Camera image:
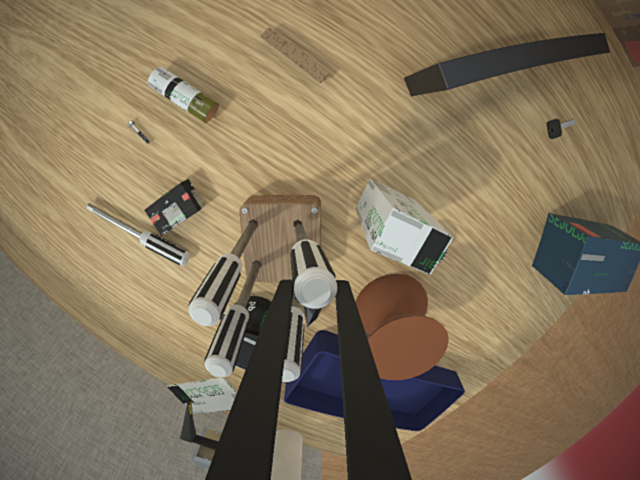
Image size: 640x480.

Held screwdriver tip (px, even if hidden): (298, 228)
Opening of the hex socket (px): (297, 224)
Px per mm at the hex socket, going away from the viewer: 1.1
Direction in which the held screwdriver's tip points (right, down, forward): [-0.12, -0.21, 0.97]
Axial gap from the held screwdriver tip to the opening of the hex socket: 10.6 mm
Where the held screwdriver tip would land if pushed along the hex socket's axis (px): (299, 223)
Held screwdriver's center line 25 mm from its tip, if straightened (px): (296, 240)

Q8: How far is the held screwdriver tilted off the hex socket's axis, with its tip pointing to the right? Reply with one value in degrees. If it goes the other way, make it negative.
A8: -4

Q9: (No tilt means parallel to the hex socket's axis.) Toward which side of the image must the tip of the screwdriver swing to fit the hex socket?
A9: Right

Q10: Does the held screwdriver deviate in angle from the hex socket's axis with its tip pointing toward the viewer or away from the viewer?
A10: Away

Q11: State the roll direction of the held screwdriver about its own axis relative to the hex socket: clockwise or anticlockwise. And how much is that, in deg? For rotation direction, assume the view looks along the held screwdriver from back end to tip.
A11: Unclear from this view: probably between 20° clockwise and 9° anticlockwise. A closer look or another angle would help.
